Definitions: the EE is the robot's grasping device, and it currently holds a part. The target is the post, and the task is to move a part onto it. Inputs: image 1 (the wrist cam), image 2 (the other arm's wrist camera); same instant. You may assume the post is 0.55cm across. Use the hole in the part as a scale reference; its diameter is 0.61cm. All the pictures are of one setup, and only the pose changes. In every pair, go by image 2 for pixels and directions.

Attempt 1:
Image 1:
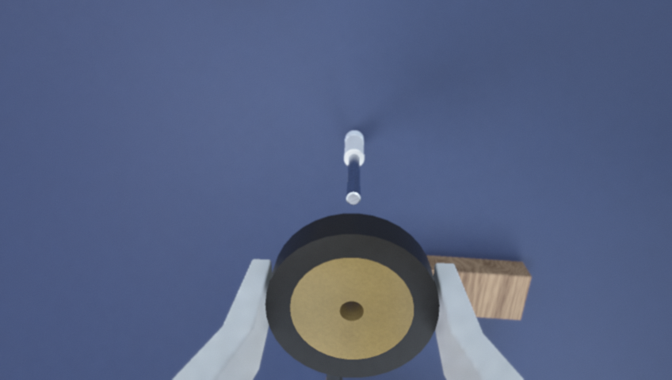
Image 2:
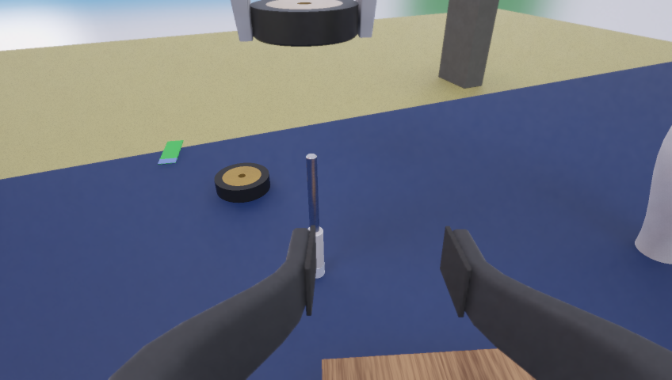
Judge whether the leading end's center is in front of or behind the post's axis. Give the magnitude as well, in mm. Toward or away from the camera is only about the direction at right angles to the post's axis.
0.0 mm

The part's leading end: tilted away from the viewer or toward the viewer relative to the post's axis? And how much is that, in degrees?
0.0°

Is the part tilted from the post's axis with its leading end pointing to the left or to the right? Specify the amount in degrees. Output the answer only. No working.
0.0°

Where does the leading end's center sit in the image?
(305, 35)

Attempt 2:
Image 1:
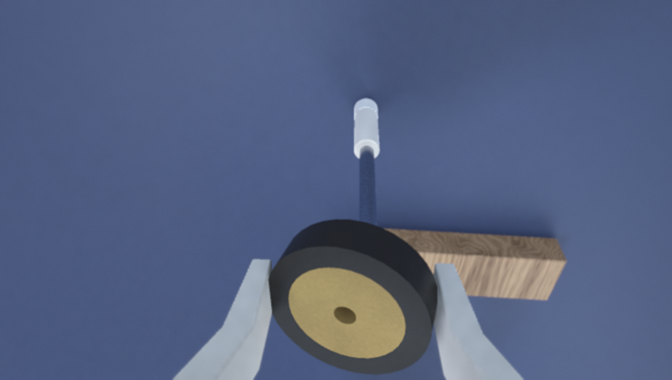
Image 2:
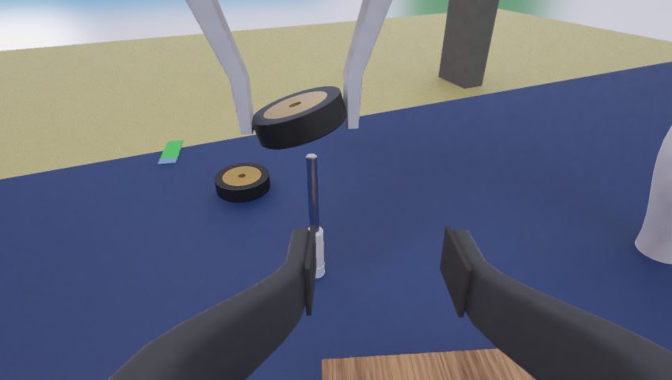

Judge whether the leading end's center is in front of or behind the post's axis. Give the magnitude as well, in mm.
1.7 mm in front

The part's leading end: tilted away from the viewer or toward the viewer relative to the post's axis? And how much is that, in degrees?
5.0° toward

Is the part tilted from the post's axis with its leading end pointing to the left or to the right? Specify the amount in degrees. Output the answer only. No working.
16.2° right

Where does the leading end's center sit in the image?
(303, 128)

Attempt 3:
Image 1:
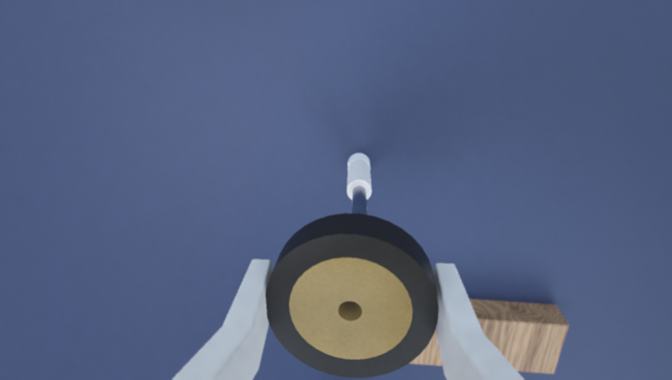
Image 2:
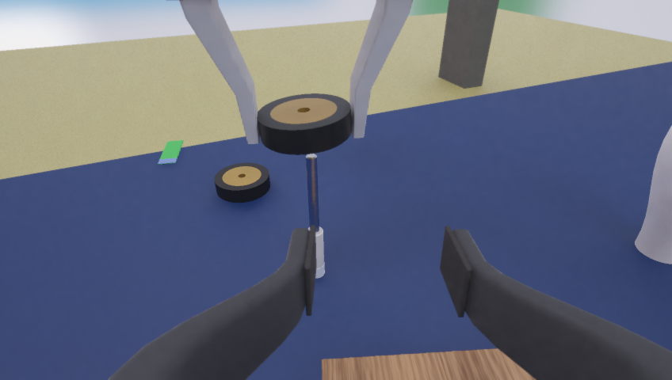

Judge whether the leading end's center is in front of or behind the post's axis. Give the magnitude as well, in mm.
1.9 mm in front

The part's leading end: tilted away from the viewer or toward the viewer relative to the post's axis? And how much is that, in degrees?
0.2° away

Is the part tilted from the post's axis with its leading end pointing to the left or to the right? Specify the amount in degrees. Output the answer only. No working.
3.8° right

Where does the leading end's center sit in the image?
(306, 134)

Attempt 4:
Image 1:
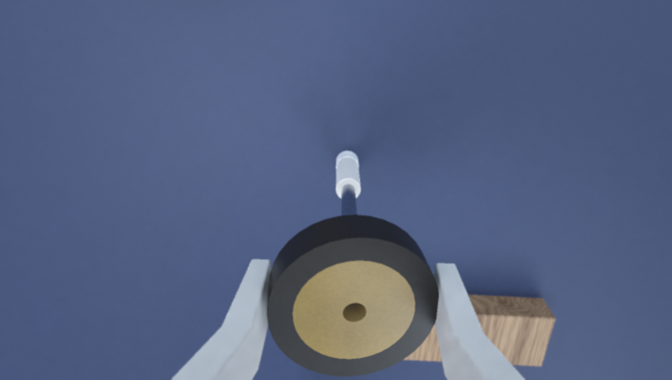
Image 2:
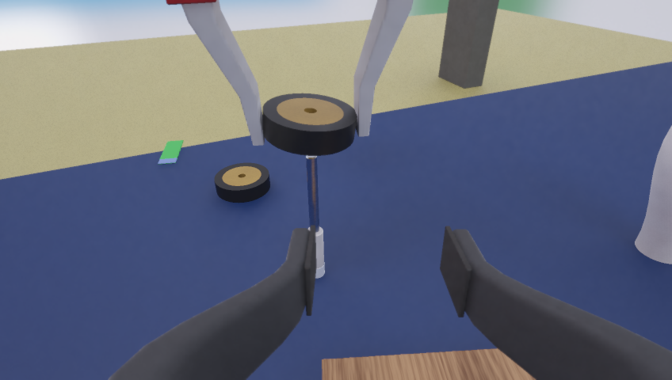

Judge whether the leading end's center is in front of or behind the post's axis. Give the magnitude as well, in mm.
1.9 mm in front

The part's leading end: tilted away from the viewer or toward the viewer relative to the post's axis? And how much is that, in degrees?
1.6° away

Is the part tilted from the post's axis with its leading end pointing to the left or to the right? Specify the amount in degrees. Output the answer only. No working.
6.1° left

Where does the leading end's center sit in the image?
(308, 134)

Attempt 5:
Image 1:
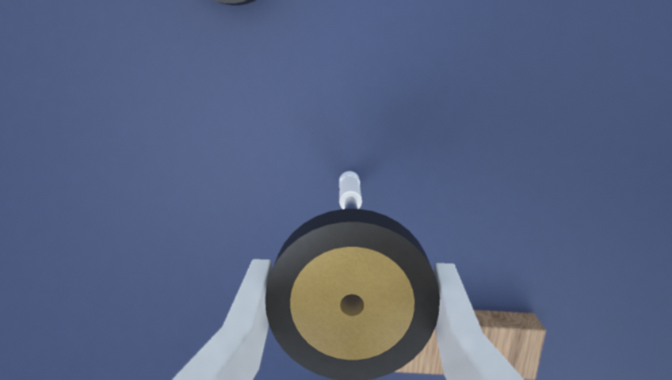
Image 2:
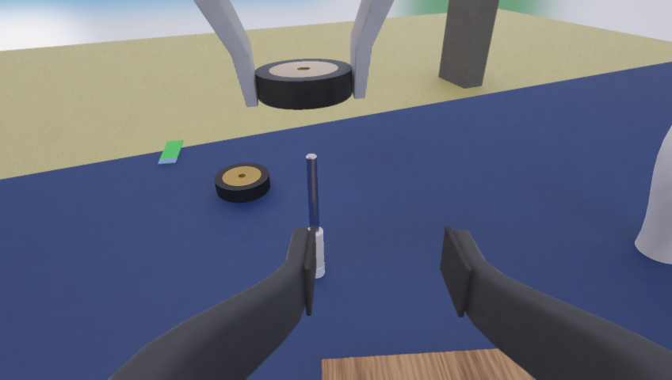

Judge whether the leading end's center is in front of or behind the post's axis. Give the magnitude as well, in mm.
2.7 mm behind

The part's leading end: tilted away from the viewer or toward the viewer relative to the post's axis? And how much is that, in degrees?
3.1° toward

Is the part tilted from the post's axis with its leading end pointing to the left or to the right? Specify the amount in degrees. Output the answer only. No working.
1.1° right

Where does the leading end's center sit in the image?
(305, 95)

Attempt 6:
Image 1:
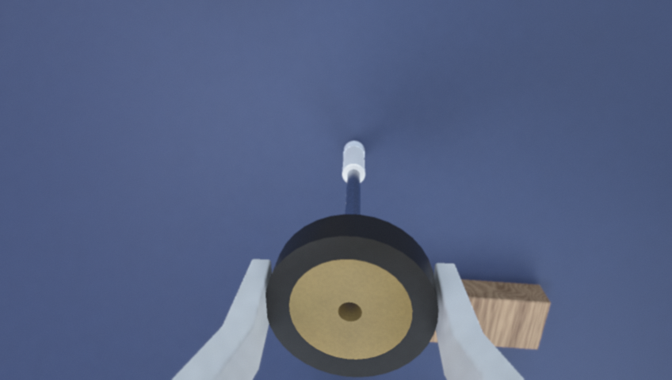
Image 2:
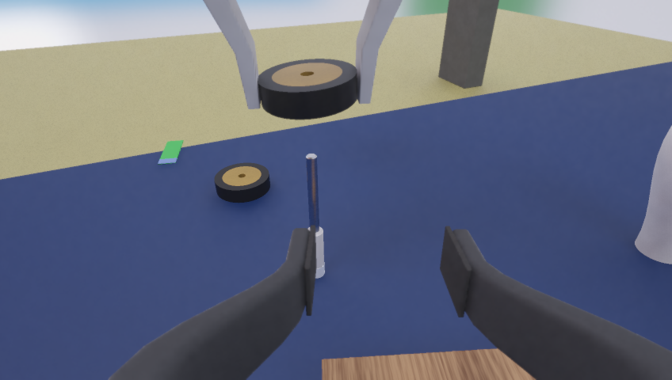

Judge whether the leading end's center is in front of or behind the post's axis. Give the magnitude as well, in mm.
2.3 mm in front

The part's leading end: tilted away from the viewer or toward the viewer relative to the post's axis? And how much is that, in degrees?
1.6° away

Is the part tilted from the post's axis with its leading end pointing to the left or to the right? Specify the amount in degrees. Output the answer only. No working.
3.8° right

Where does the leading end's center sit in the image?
(310, 100)
